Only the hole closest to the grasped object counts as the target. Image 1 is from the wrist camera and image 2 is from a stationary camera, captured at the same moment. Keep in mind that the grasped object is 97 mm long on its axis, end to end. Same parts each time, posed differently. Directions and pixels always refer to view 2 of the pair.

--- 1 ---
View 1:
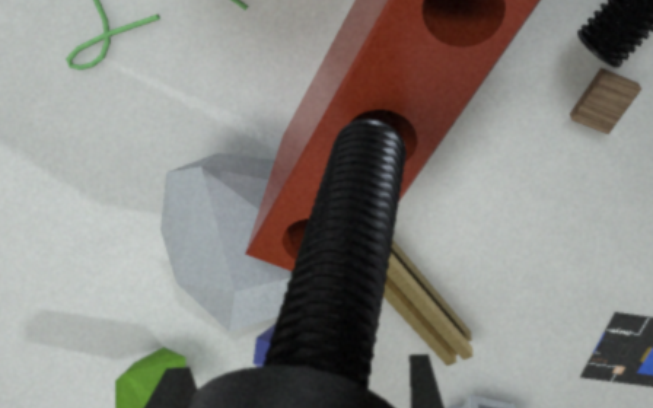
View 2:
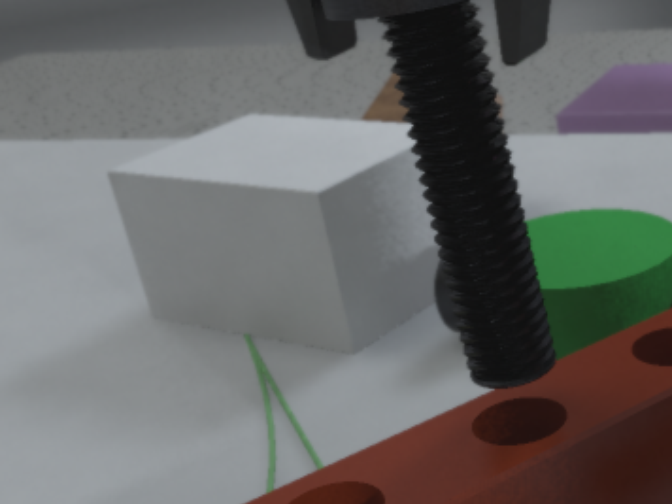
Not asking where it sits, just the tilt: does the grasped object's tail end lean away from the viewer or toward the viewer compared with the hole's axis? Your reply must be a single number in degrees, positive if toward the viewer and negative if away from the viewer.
-2
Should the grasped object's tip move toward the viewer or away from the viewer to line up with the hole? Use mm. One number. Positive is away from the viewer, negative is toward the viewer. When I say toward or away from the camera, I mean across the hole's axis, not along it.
-5.1
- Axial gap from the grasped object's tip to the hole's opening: 10.0 mm

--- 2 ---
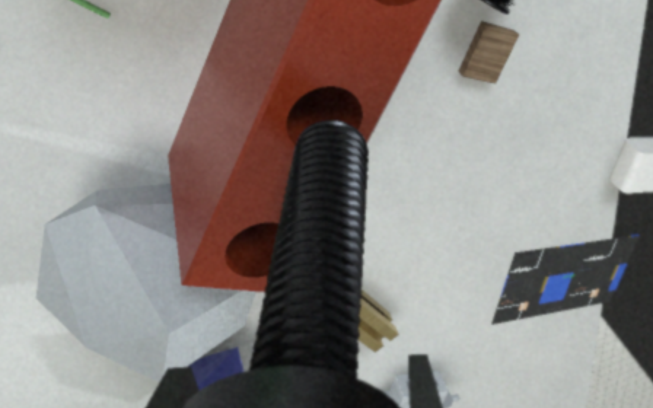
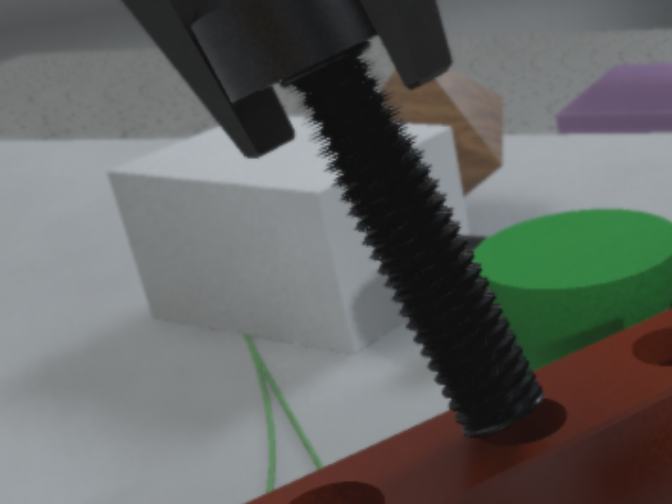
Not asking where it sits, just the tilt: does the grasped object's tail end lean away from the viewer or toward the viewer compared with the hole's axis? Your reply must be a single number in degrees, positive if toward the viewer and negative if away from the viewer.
-10
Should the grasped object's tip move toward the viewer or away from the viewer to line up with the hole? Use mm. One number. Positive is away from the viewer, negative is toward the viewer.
5.4
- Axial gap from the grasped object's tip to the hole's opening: 4.9 mm

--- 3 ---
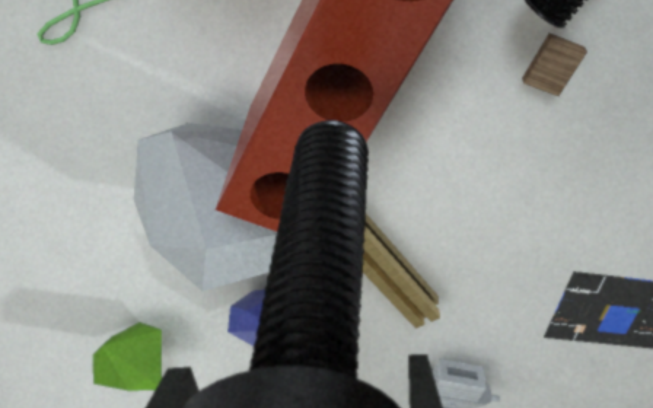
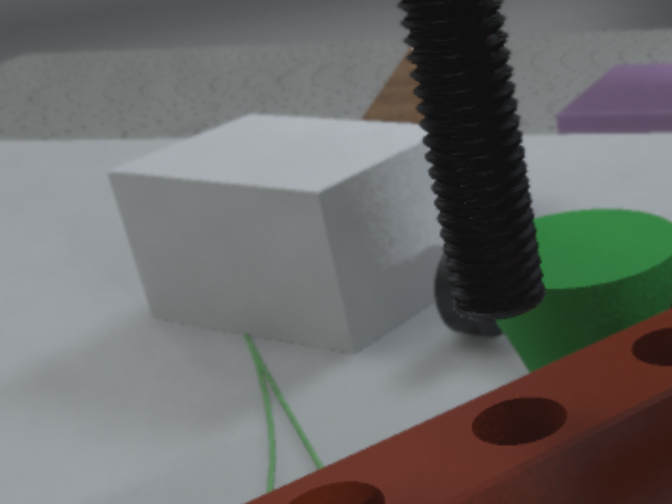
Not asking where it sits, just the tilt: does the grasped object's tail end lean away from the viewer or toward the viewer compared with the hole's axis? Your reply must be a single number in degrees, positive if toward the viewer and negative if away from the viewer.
0
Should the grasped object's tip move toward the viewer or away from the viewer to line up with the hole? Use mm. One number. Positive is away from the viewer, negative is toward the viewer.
0.0
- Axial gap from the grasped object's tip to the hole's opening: 28.5 mm

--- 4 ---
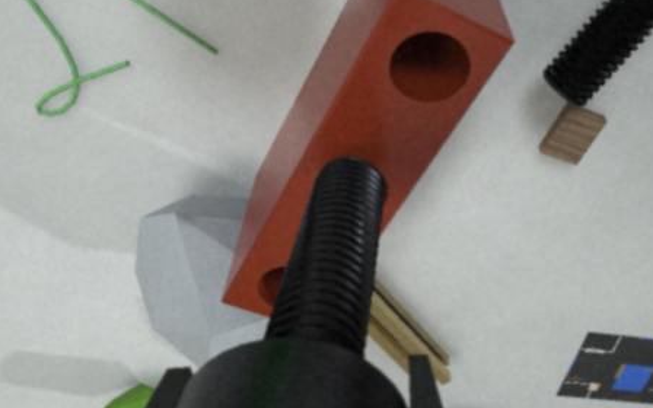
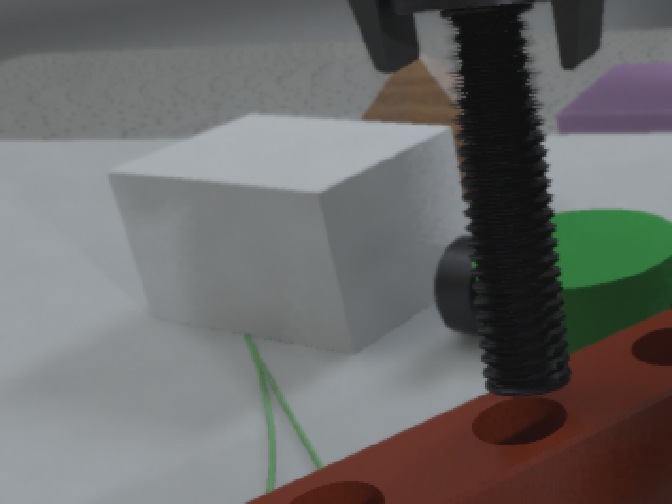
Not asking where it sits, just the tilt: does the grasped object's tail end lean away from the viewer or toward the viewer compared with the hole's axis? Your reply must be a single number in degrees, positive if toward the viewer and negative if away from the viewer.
-10
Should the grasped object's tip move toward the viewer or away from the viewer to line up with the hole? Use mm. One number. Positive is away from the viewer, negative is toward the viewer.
-5.6
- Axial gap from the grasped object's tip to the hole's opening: 5.6 mm

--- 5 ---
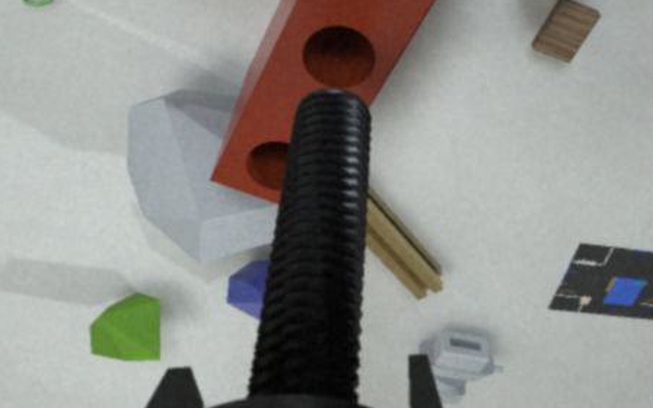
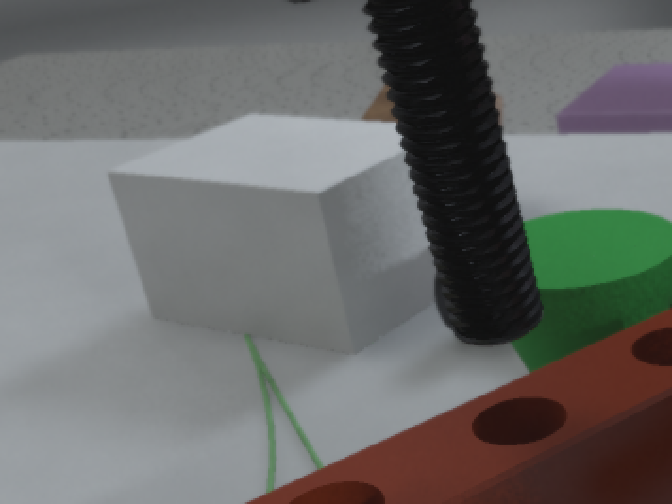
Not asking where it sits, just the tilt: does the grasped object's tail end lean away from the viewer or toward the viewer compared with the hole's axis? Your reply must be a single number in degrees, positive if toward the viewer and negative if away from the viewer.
6
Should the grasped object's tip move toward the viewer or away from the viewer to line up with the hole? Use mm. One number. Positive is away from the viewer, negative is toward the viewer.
1.9
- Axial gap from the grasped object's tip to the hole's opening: 24.8 mm
